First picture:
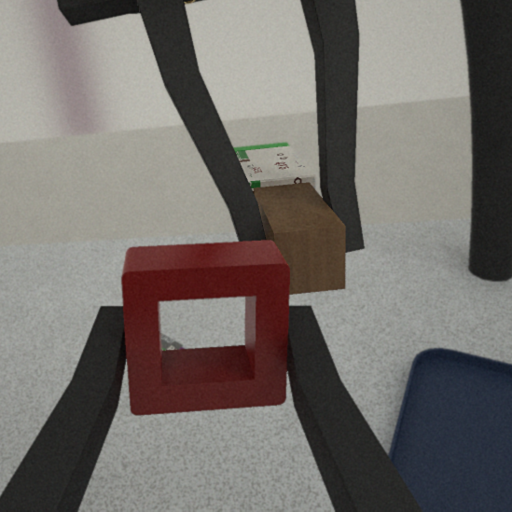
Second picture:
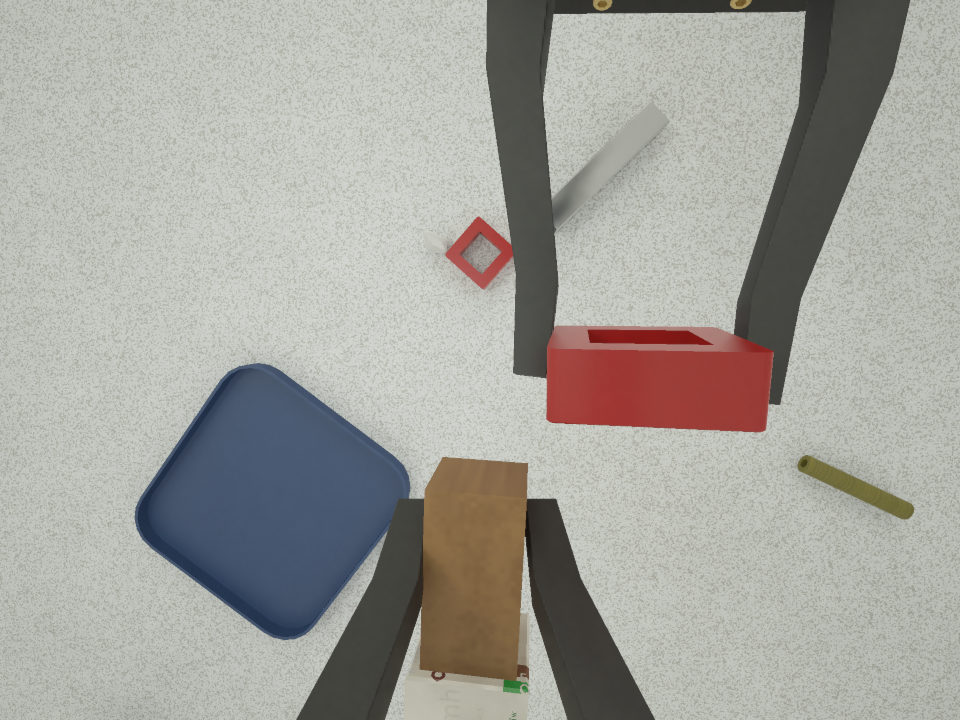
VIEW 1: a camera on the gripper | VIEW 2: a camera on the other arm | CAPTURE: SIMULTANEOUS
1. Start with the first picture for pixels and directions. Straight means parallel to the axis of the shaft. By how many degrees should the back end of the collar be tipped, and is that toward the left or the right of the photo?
3°, toward the left.
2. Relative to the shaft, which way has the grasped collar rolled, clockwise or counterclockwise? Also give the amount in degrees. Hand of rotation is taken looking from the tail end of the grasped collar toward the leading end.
5 deg clockwise
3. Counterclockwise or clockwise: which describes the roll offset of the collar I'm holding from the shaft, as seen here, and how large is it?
Clockwise, 5°.
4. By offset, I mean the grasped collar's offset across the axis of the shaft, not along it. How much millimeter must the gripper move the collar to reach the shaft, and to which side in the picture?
32.4 mm to the right
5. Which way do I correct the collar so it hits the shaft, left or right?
right
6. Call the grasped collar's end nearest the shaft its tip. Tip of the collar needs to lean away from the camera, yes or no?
No
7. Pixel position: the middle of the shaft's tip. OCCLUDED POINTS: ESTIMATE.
(310, 261)
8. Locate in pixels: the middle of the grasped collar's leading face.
(202, 310)
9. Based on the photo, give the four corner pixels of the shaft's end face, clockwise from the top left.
(274, 233), (345, 226), (345, 288), (277, 296)
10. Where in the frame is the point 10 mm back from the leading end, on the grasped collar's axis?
(206, 332)
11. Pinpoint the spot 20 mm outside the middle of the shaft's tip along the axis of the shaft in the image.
(331, 298)
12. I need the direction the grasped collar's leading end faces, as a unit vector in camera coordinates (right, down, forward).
[-0.08, -0.25, 0.96]
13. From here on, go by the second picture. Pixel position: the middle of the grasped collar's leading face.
(639, 400)
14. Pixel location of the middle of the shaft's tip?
(480, 475)
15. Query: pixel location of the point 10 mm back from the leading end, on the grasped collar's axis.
(642, 354)
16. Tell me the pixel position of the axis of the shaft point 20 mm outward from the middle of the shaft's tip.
(484, 387)
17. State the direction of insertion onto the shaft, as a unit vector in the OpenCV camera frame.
[-0.04, 0.99, 0.14]
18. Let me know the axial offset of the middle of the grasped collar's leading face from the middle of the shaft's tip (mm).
19.2
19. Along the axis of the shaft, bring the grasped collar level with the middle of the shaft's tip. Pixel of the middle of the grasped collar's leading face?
(632, 487)
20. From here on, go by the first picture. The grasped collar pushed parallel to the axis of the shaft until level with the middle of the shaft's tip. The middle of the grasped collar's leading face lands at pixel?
(200, 273)
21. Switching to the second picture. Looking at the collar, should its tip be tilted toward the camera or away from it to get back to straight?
toward
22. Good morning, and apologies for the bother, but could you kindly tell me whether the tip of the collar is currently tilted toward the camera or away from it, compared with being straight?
Away
